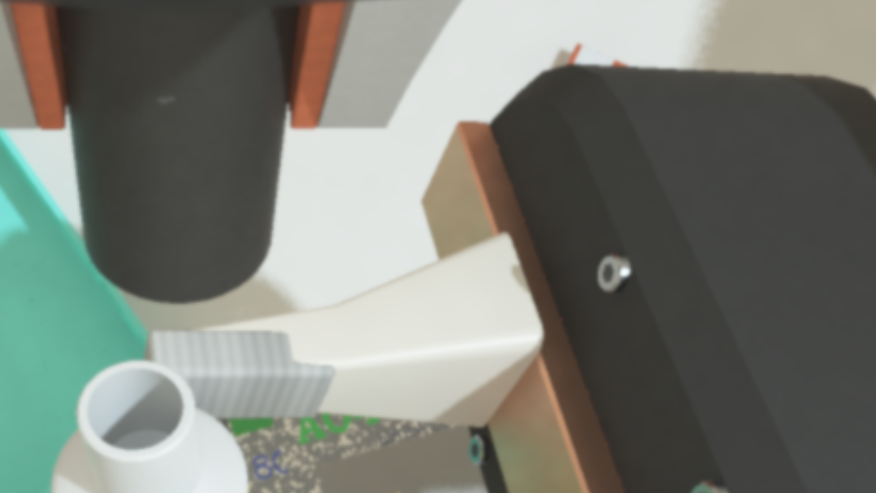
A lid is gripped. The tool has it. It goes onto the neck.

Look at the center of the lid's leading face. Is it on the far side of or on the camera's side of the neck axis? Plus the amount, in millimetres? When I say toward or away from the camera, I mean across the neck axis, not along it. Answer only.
6.4 mm to the far side

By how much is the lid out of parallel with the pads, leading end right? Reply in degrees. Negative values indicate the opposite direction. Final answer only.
0.0

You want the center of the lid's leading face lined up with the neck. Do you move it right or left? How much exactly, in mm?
7.1 mm left

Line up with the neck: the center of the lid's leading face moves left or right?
Left

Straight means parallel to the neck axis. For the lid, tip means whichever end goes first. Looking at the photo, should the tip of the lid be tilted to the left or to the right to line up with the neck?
To the right.

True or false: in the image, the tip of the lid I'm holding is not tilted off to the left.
False
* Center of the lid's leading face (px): [177, 231]
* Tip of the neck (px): [135, 408]
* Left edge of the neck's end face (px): [76, 416]

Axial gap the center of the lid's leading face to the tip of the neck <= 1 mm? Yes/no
No
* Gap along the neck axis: 21.3 mm
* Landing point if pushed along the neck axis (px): [188, 355]
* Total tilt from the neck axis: 3.5°
